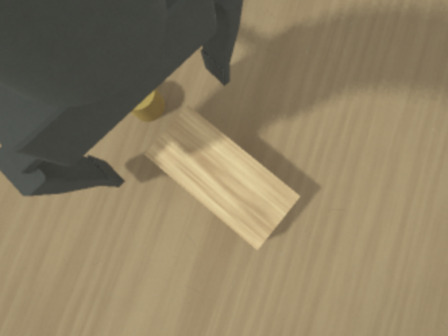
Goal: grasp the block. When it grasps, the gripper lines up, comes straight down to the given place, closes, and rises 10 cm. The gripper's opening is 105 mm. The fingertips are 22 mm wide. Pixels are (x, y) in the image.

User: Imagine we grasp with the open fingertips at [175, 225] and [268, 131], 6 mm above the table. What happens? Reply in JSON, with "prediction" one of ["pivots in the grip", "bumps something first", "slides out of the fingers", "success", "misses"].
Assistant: {"prediction": "success"}
